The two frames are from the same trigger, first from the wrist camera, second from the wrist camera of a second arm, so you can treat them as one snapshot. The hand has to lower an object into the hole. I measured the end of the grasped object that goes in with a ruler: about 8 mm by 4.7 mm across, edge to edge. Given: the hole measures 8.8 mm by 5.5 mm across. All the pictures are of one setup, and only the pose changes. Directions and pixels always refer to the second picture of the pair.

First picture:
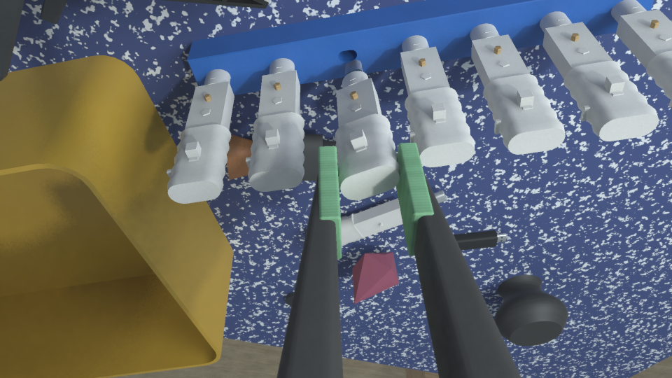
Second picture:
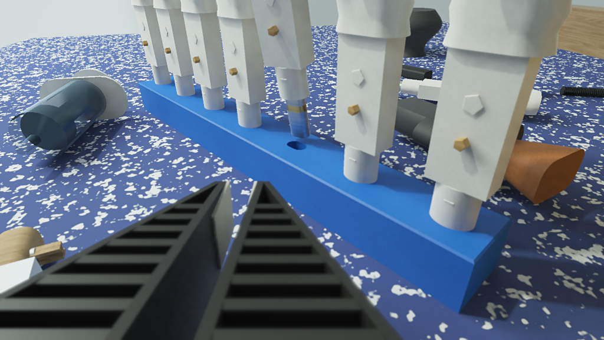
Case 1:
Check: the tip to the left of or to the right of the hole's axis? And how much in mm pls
Right, 1.8 mm
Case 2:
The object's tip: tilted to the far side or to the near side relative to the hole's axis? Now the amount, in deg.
Far side, 5°
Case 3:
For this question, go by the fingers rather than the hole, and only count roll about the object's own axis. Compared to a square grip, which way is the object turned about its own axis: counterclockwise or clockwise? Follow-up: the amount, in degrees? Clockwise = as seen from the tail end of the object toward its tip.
Counterclockwise, 20°
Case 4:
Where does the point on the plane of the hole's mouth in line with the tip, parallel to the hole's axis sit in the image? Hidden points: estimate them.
(301, 140)

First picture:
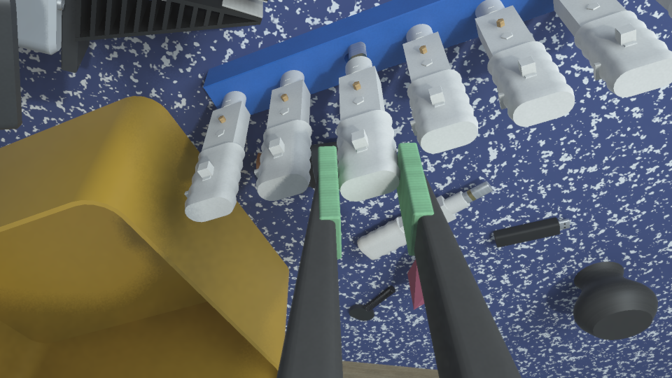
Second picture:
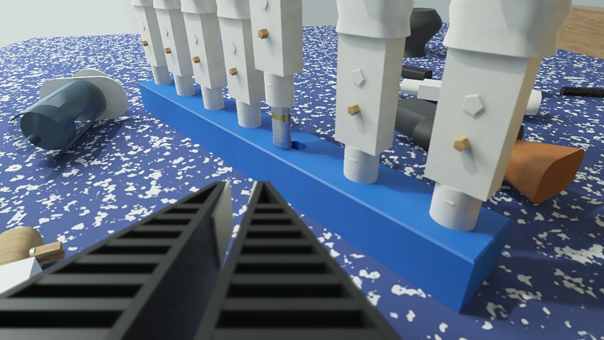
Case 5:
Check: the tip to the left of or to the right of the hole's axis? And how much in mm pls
Left, 5.3 mm
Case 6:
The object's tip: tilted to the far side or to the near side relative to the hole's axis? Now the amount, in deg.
0°
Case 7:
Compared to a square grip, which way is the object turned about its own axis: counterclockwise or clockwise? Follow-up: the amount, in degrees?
Counterclockwise, 19°
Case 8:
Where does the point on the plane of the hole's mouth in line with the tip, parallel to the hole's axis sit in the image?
(282, 146)
